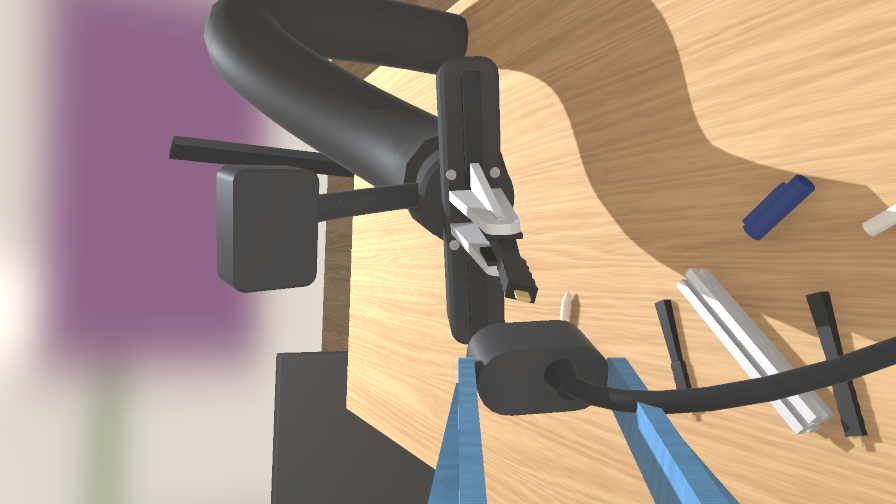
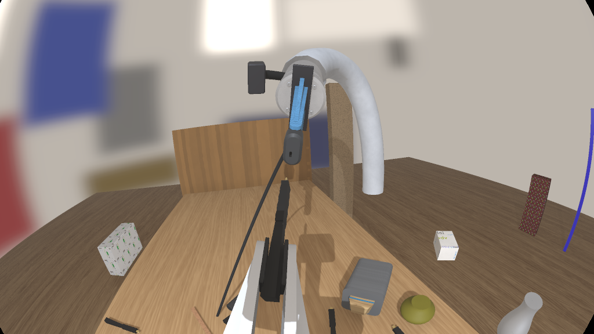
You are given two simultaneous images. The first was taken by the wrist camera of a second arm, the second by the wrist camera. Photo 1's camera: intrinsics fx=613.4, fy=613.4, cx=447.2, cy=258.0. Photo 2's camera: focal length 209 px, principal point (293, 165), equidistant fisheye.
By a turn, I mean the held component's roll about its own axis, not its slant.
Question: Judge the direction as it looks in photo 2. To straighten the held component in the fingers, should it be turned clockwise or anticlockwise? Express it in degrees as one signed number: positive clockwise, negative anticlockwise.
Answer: 15
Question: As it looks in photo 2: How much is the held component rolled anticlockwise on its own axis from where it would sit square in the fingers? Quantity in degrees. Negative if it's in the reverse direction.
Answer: 15
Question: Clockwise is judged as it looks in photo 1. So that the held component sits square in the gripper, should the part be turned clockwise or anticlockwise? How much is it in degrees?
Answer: 15° anticlockwise
